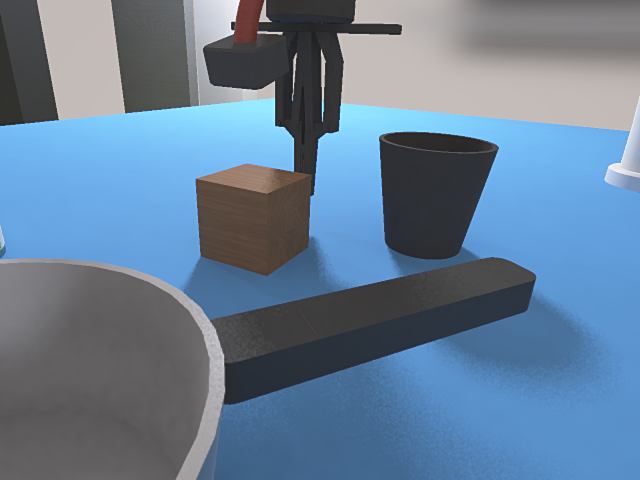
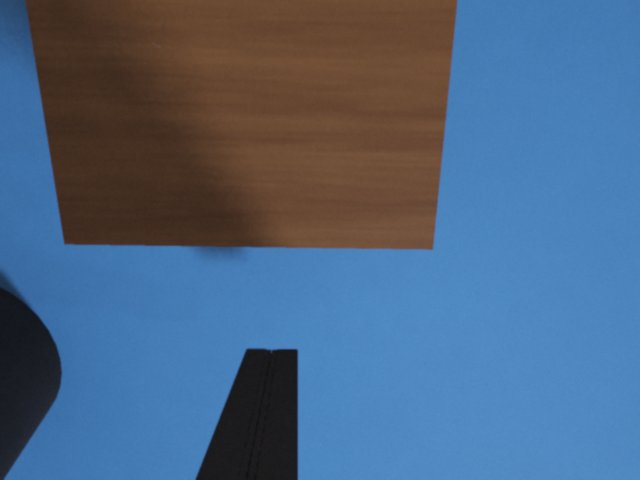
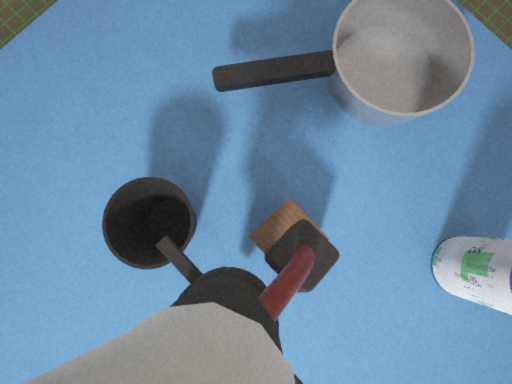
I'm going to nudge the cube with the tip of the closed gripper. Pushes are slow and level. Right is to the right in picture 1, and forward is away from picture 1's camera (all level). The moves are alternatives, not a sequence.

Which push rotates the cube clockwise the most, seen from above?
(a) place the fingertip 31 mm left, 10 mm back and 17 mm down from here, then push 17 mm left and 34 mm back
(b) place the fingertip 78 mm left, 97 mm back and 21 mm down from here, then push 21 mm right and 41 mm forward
(b)

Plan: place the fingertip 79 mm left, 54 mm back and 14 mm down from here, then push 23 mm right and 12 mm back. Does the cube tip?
No

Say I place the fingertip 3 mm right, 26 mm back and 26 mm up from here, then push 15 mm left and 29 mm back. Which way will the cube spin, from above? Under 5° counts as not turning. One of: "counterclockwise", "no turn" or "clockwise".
clockwise

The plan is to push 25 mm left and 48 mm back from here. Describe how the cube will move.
It slides along with almost no turn.

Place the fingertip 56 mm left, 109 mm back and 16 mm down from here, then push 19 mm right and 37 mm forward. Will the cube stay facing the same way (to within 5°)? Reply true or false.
true

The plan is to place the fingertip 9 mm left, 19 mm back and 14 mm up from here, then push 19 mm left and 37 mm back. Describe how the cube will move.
It slides along with almost no turn.

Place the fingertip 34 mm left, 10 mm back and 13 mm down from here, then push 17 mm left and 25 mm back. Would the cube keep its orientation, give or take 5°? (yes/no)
no

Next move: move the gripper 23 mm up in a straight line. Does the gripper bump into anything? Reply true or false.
false

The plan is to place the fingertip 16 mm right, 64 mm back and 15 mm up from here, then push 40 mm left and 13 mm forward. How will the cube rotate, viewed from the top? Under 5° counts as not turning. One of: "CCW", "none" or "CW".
CCW
